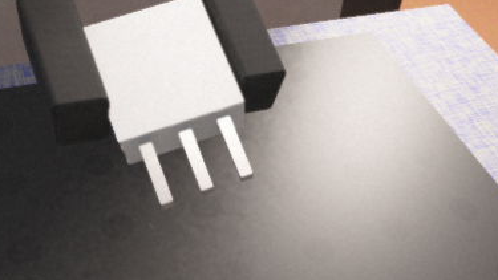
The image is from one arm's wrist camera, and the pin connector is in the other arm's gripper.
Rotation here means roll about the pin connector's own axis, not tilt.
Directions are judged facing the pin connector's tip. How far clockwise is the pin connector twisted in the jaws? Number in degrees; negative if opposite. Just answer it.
-15

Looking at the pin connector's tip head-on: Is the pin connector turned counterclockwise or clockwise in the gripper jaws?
counterclockwise
